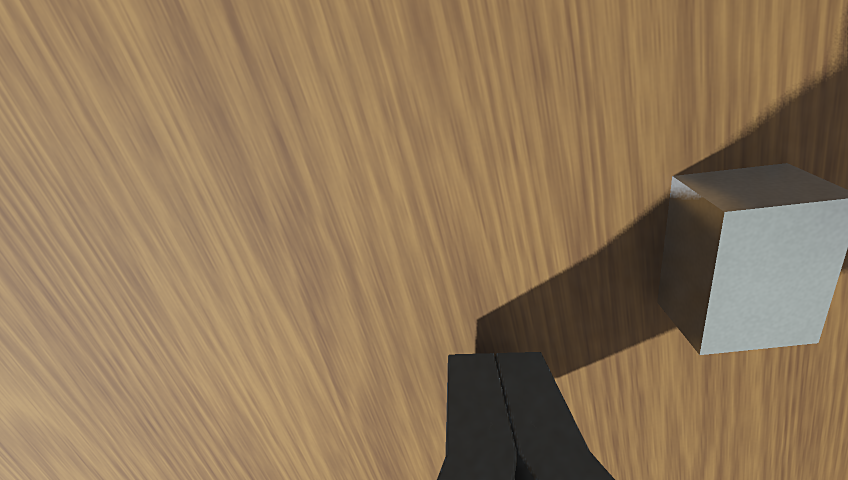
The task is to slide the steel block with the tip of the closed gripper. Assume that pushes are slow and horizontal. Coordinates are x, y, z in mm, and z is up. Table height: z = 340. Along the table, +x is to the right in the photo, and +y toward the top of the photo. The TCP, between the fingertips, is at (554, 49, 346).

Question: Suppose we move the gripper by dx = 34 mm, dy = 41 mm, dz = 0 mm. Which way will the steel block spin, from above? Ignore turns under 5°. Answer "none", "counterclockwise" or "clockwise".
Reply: clockwise

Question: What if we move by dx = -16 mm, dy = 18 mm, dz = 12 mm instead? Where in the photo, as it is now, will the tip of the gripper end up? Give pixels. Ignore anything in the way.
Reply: (416, 355)

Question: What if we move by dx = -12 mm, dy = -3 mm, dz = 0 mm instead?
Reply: (433, 395)
